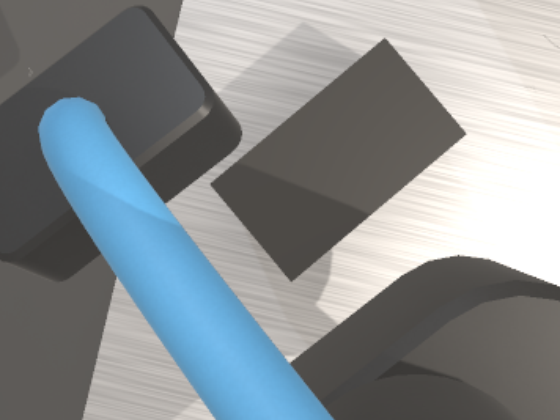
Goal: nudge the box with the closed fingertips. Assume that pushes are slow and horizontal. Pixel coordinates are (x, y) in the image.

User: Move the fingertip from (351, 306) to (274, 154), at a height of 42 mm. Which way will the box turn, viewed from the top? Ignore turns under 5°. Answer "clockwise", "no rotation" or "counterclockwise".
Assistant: clockwise
